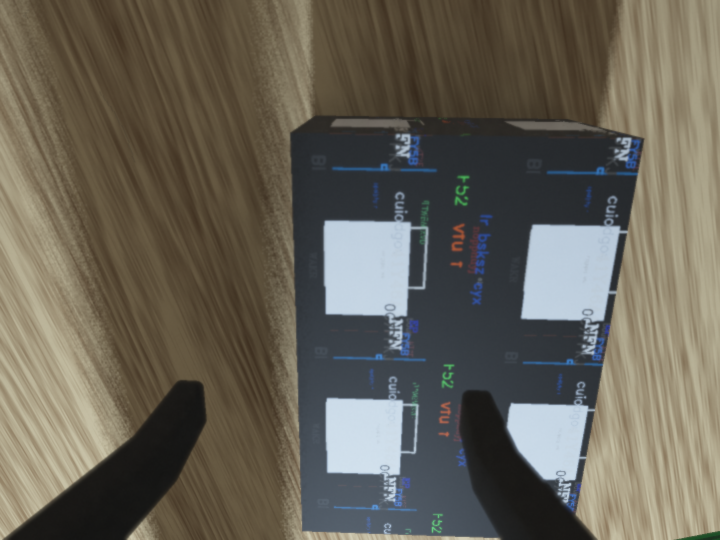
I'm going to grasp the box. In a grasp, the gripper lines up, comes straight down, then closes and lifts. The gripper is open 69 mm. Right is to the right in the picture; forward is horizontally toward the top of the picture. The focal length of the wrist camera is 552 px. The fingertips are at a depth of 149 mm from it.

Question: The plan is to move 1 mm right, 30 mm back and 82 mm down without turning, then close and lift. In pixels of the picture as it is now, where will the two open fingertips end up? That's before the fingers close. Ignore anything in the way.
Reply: (271, 357) and (432, 362)

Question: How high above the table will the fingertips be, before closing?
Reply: 43 mm

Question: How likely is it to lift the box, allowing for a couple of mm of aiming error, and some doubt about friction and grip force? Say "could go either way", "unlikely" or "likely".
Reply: unlikely
